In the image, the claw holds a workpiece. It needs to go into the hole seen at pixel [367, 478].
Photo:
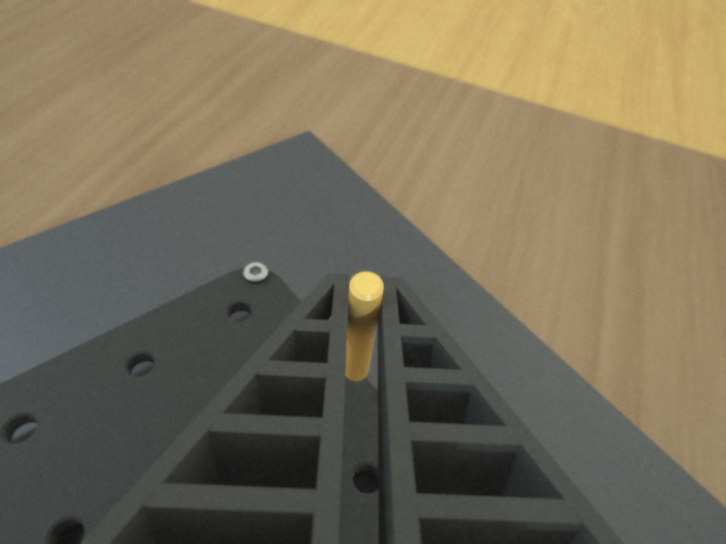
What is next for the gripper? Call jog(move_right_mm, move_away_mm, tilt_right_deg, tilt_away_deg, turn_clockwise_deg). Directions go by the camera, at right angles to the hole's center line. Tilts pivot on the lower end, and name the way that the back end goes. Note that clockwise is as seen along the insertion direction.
jog(8.2, -21.0, 1, 6, 0)
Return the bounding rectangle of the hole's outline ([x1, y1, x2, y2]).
[353, 463, 381, 493]
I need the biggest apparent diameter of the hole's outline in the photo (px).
30 px
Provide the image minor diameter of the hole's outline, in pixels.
28 px
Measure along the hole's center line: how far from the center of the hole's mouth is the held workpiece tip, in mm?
7.7 mm
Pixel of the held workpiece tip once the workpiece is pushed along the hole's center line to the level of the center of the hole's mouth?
(353, 385)
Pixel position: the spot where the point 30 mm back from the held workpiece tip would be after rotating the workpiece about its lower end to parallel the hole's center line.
(369, 294)
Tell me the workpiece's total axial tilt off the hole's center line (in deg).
6°
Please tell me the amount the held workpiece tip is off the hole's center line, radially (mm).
22.6 mm
